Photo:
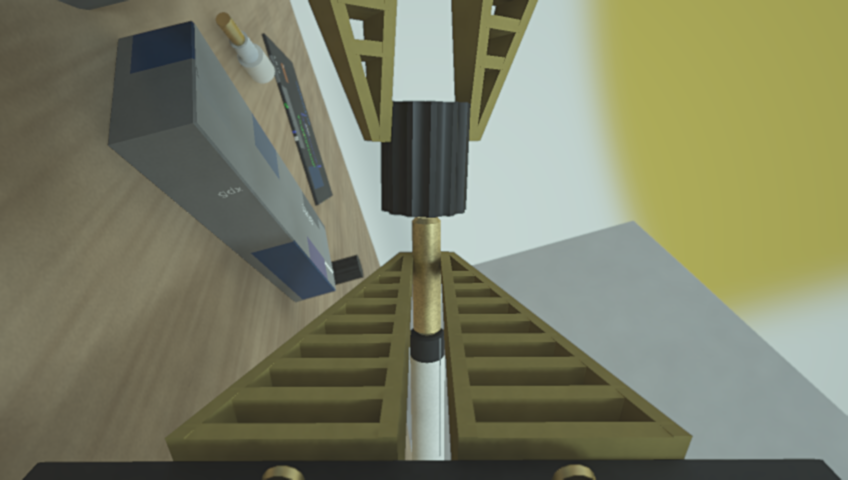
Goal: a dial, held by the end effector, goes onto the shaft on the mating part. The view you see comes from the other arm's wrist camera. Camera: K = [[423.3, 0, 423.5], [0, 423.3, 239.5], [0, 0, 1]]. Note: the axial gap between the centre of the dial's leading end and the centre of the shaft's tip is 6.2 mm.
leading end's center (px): (423, 209)
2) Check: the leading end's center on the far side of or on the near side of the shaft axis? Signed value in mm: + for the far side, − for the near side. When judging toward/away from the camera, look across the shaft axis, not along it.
-20.1
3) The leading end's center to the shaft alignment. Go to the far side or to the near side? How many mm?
far side, 20.1 mm
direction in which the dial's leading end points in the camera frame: [-0.02, 0.97, 0.26]
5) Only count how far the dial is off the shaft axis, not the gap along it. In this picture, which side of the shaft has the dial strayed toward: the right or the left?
It has strayed toward the left.
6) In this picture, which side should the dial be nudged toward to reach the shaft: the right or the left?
It should be nudged toward the right.
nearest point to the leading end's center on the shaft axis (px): (426, 193)
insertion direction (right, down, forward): [0.01, 0.96, 0.28]
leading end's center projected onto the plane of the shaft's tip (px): (423, 236)
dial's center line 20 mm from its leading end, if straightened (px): (422, 114)
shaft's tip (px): (426, 216)
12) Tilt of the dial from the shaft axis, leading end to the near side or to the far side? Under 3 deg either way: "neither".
neither
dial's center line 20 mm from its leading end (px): (425, 114)
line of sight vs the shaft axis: 77 deg
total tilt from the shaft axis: 2 deg
